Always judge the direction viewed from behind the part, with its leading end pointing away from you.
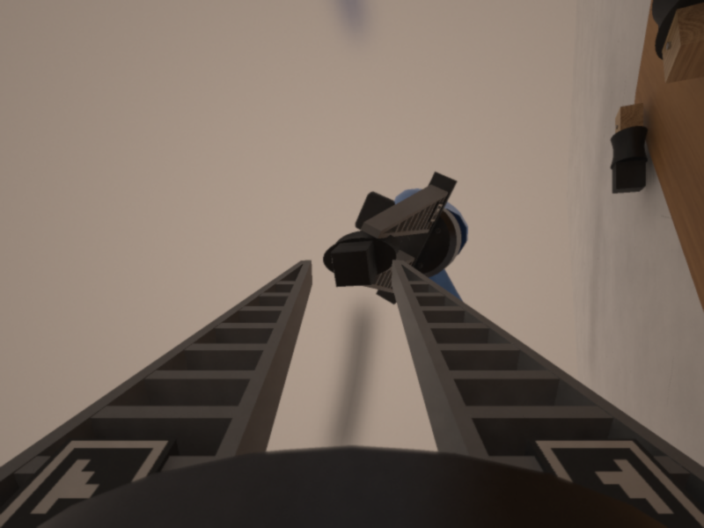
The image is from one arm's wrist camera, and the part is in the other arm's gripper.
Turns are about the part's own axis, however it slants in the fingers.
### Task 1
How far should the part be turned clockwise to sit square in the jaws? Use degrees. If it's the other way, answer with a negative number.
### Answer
-30
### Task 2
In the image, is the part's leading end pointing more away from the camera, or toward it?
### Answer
Toward
